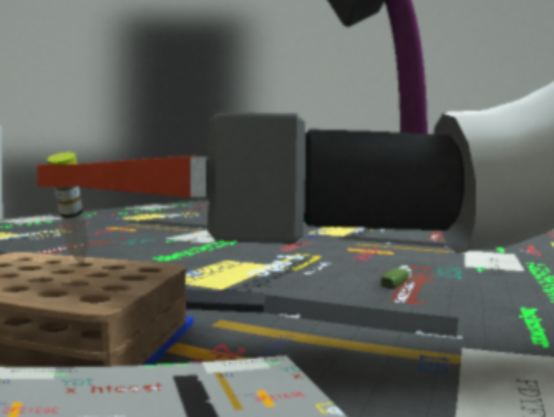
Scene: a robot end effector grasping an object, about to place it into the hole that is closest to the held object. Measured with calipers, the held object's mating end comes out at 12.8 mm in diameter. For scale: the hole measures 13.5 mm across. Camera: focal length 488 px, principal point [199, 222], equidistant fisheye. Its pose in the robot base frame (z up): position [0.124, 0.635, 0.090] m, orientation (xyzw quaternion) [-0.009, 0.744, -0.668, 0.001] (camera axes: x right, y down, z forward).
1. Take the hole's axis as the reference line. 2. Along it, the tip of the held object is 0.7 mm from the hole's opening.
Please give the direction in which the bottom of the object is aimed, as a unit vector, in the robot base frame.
[-0.07, -0.34, -0.94]
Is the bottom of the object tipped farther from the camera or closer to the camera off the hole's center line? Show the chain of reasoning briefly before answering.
If it were straight, the object would be seen about 79° from end-on
It's seen about 62° from end-on
Its top leans 79 - 62 = 17° closer to the camera, so its bottom points farther from the camera
Answer: farther
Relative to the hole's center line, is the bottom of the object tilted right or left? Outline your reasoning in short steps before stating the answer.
Bottom at [81, 262]
50 mm back along its center line: [65, 182]
If it were straight, that would be at [80, 176]
The difference has a component of 14.0 px left
At about 1.78 px/mm, that's 14.0 / 1.78 = 7.9 mm
Its top leans asin(7.9 / 50) = 9° that way, so its bottom points right
Answer: right
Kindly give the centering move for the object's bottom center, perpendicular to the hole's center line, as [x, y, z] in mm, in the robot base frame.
[0.1, 0.8, 0.0]
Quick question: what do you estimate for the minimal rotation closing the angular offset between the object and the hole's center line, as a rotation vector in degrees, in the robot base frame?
[20, -4, 0]
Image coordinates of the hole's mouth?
[80, 264]
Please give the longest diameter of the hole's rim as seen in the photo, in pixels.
23
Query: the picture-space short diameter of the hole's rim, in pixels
4
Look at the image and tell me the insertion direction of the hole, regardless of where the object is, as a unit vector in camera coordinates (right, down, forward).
[-0.01, 0.99, 0.11]
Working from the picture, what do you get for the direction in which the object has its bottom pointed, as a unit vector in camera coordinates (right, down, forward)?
[0.07, 0.90, 0.43]
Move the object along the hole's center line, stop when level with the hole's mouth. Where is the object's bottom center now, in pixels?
[81, 264]
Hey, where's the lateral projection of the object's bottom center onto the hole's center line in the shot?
[80, 263]
